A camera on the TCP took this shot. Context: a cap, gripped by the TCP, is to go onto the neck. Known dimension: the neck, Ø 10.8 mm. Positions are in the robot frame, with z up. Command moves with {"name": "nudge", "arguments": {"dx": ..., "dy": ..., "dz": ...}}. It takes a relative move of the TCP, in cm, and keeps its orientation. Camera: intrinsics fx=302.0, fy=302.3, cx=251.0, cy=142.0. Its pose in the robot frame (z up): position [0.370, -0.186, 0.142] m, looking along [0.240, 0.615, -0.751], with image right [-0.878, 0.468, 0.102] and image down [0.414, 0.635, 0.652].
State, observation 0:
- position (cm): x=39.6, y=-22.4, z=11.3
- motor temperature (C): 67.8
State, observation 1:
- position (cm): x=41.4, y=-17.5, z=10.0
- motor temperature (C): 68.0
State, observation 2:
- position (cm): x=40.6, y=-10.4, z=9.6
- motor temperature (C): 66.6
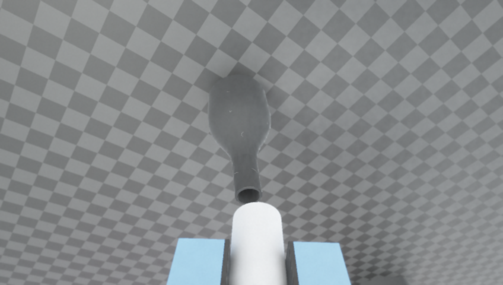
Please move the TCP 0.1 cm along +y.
{"name": "nudge", "arguments": {"dx": 0.0, "dy": 0.1, "dz": 0.0}}

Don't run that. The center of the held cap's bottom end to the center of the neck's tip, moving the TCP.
{"name": "nudge", "arguments": {"dx": 0.2, "dy": -0.1, "dz": -1.1}}
